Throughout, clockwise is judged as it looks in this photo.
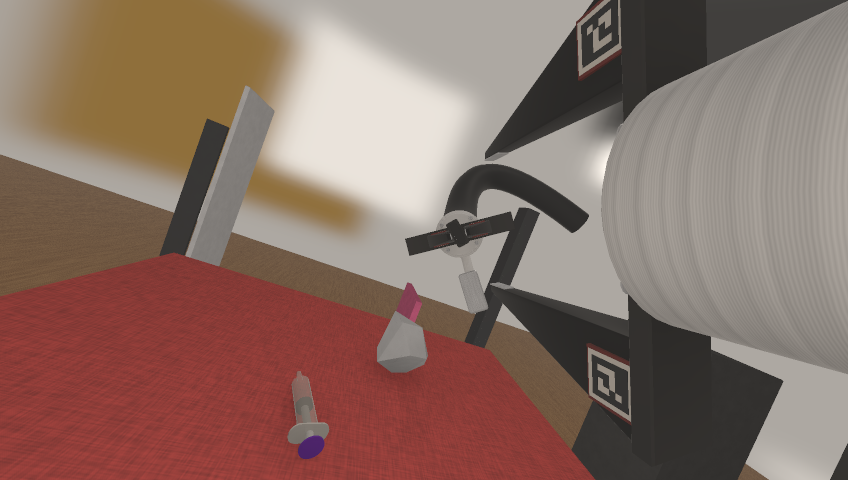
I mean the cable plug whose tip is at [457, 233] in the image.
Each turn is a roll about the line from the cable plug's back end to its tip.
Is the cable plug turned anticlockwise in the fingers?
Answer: Yes
